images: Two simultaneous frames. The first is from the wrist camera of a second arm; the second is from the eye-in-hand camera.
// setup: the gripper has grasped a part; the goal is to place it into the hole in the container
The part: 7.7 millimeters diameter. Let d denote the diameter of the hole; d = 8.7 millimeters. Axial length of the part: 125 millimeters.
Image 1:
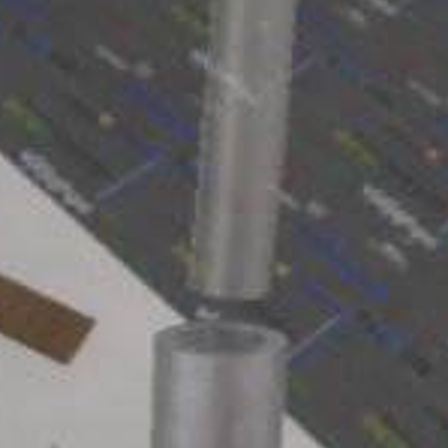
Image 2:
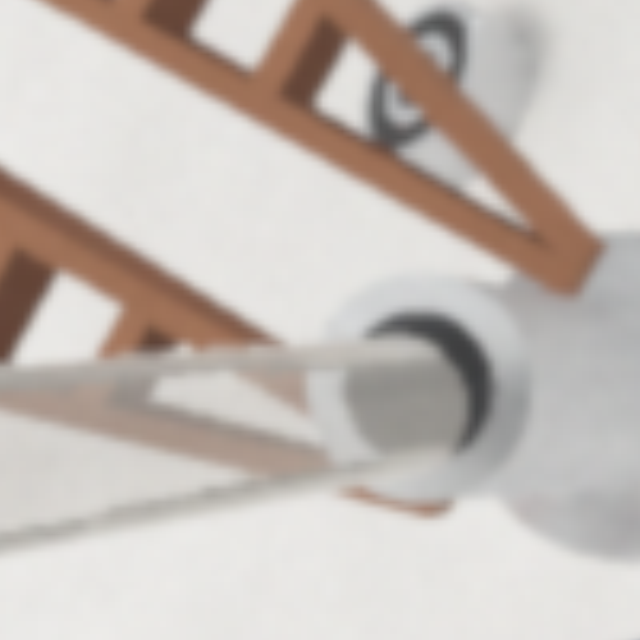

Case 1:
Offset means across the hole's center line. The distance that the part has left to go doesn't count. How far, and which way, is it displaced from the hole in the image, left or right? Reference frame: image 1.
0.6 mm right
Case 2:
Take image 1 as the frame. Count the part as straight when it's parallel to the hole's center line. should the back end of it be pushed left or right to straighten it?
left
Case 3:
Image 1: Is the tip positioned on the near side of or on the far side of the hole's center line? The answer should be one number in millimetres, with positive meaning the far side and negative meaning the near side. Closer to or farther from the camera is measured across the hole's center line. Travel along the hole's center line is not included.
1.0
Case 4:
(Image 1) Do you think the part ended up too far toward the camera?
No
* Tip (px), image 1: [228, 289]
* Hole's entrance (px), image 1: [220, 338]
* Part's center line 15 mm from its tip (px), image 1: [243, 132]
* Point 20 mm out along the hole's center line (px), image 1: [224, 126]
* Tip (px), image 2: [399, 407]
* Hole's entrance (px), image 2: [418, 387]
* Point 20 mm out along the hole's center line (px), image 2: [299, 381]
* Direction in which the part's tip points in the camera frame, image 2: [0.52, 0.00, 0.86]
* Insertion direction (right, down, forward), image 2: [0.46, 0.05, 0.88]
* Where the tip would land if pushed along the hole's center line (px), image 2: [423, 407]
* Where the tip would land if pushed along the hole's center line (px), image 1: [226, 335]
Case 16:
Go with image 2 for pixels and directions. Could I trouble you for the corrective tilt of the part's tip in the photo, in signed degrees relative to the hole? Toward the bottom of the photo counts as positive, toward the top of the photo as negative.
+3.2°
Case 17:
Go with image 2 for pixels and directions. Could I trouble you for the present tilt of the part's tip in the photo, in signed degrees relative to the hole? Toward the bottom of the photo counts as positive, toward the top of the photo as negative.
-3.2°
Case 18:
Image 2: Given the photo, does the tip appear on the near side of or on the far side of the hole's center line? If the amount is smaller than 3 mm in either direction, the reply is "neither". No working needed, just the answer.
neither
